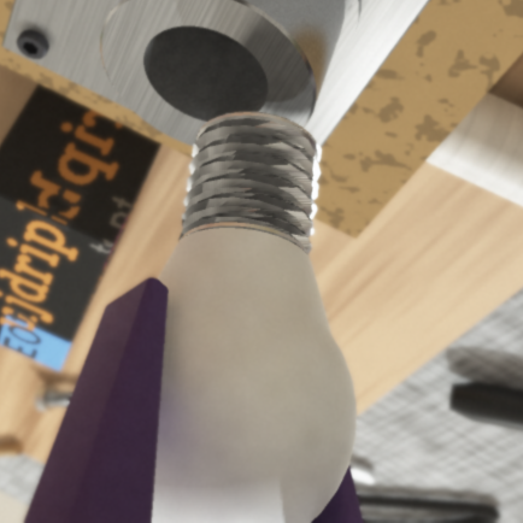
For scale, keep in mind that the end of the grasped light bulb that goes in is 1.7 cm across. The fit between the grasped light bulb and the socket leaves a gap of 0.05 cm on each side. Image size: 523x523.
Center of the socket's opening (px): (205, 76)
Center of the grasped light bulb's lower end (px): (257, 143)
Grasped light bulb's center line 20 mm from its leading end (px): (240, 282)
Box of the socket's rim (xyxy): [143, 25, 268, 123]
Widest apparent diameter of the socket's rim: 131 px
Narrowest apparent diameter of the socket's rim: 88 px
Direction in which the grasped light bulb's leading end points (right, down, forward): [0.12, -0.81, 0.57]
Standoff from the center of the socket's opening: 7 mm
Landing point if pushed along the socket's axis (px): (271, 107)
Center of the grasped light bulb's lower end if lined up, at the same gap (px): (188, 112)
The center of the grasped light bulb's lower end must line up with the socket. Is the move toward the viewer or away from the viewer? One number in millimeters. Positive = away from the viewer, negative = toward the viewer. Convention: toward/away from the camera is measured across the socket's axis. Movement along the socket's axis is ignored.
0
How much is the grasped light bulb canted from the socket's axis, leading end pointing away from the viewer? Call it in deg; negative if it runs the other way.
-7
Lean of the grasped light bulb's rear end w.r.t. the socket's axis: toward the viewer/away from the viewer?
Away
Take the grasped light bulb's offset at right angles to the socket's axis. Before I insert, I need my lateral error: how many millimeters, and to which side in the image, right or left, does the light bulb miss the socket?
10 mm, right
